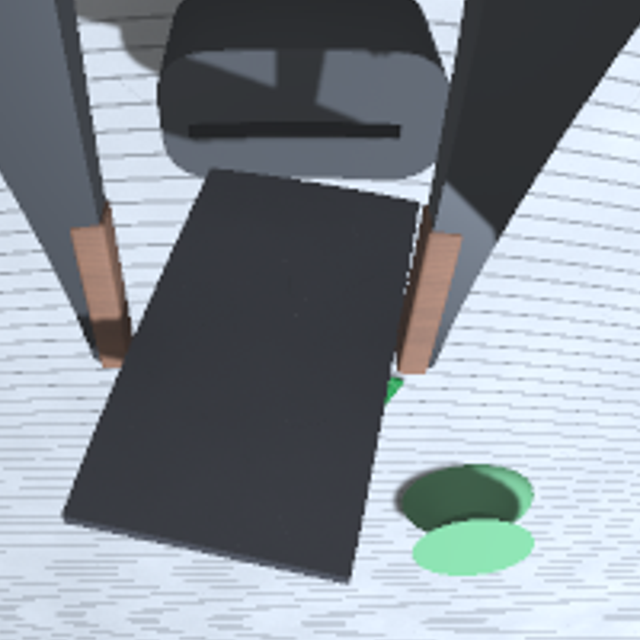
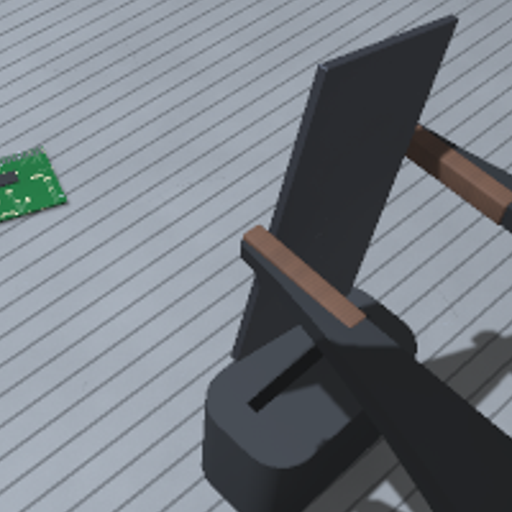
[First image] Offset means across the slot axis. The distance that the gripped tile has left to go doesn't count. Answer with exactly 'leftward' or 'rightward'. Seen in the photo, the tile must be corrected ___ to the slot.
leftward
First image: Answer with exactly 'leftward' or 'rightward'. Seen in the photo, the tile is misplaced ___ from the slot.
rightward
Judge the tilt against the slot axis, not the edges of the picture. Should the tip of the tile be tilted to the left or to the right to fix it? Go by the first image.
The tip should be tilted to the left.
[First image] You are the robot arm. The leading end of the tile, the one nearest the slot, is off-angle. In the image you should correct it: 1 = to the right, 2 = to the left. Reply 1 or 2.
2
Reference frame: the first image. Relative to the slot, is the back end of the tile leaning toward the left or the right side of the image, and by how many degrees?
Toward the left side, 12 degrees
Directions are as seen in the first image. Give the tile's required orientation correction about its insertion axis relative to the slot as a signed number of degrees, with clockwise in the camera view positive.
-2°
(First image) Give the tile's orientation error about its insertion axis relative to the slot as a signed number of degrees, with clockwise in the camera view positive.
2°
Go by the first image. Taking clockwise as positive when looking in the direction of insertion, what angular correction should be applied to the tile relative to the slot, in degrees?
-2°
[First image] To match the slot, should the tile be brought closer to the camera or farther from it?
Closer
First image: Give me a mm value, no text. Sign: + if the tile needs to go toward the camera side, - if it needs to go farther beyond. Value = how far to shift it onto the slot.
6
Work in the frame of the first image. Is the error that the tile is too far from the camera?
Yes
